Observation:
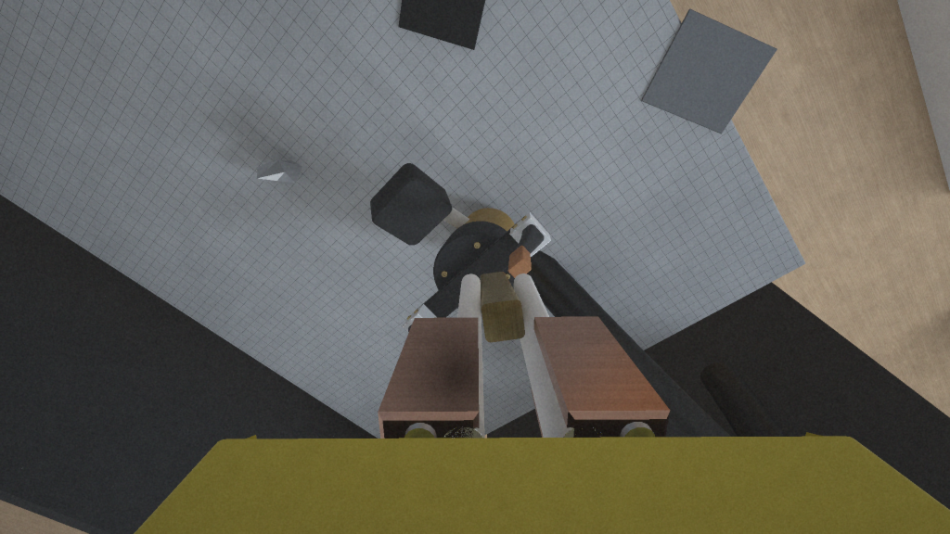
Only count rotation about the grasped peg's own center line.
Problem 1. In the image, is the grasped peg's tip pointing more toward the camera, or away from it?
Away
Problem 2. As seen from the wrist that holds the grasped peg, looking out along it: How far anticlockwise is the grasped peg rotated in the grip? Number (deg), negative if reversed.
8
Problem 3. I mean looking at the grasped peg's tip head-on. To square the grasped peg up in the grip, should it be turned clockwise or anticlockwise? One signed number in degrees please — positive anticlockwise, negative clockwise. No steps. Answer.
8
